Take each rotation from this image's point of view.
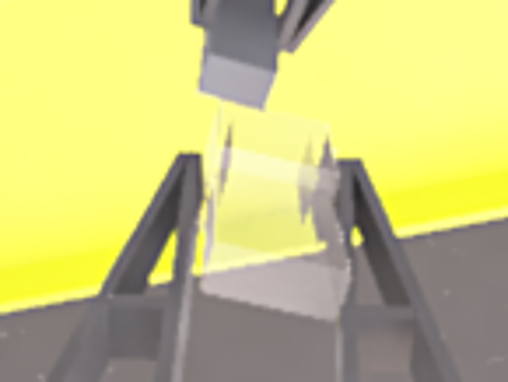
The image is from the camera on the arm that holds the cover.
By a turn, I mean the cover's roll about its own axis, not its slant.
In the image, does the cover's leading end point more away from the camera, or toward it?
Away

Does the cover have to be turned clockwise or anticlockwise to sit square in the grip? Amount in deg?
Anticlockwise, 13°
